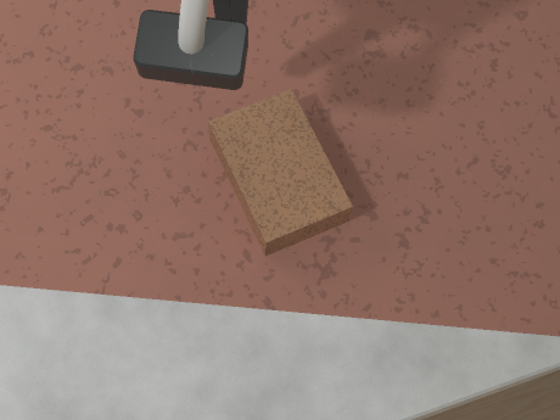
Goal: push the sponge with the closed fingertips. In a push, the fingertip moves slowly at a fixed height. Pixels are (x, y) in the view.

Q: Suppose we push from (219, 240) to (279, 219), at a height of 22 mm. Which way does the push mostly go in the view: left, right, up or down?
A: right

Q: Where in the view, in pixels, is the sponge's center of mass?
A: (278, 171)

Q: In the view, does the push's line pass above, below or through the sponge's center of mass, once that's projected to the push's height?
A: Below it

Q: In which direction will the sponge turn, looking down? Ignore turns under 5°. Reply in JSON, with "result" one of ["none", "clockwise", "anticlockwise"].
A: {"result": "anticlockwise"}
